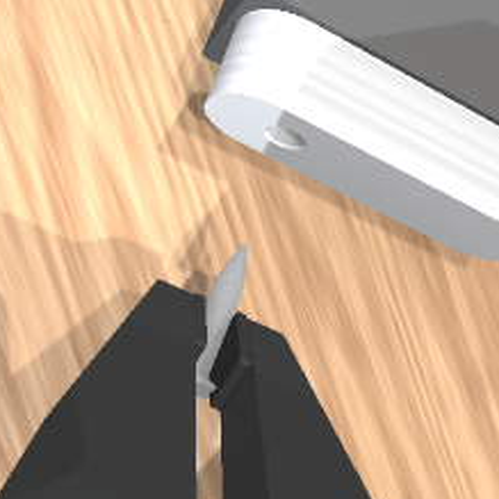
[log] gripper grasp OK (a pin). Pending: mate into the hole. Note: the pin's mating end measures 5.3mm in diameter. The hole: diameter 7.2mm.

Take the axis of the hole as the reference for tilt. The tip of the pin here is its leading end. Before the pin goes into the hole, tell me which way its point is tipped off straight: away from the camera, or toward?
Away
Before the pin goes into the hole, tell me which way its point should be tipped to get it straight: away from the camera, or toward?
Toward
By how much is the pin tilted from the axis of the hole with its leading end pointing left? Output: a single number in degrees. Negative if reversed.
-1
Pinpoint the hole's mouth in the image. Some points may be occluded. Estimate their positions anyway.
[285, 138]
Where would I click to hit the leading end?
[245, 244]
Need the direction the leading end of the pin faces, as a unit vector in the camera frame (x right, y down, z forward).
[0.36, -0.88, 0.31]
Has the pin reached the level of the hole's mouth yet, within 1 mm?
no
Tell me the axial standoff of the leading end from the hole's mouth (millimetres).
21.5 mm
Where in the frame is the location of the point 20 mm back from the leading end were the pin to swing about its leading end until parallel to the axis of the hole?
[206, 347]
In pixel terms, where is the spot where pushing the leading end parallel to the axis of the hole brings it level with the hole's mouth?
[284, 140]
